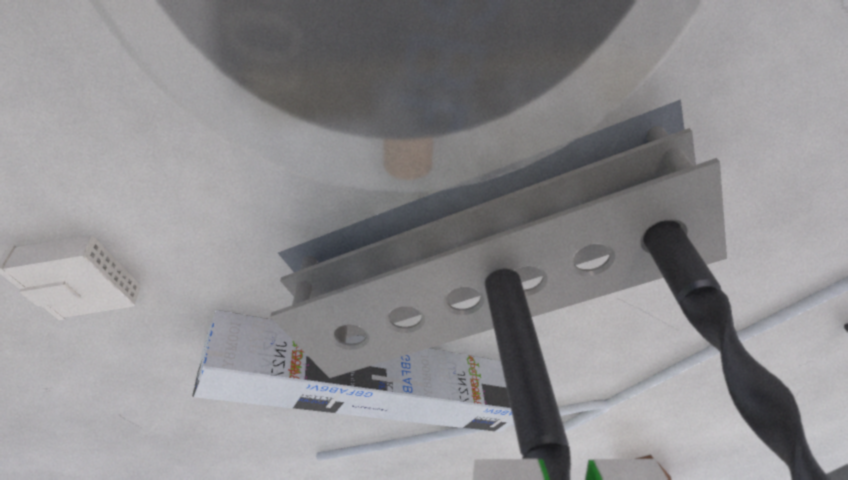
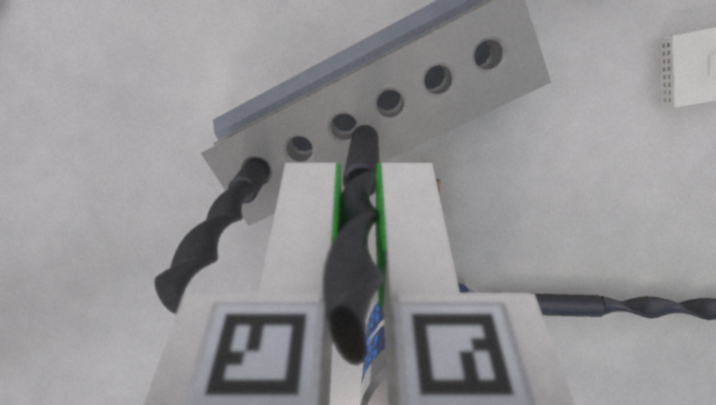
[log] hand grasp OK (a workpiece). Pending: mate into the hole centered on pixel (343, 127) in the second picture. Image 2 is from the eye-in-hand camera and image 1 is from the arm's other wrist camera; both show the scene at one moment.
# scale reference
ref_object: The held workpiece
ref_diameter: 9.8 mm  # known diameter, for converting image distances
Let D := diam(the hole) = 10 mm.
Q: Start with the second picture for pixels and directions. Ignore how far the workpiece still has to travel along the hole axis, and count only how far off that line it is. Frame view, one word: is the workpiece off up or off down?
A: down

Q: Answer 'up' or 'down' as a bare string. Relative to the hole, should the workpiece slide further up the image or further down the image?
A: up

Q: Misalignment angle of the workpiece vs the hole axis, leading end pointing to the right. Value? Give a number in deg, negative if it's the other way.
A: 2

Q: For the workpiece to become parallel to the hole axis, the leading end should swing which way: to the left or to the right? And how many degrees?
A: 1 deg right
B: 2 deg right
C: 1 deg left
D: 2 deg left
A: D

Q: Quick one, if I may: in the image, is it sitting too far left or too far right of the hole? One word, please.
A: right

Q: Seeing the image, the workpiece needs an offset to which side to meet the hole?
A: The left
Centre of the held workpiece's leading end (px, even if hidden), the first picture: [501, 279]
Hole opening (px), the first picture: [526, 281]
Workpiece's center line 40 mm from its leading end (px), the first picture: [535, 411]
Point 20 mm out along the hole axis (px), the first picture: [540, 337]
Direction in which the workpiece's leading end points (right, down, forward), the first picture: [-0.06, -0.64, 0.76]
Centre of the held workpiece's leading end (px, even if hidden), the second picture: [365, 137]
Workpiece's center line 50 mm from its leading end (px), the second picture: [361, 183]
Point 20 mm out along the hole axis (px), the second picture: [342, 140]
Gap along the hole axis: 2.5 mm
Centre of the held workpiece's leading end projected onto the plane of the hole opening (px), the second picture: [364, 135]
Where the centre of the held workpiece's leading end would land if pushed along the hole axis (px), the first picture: [500, 272]
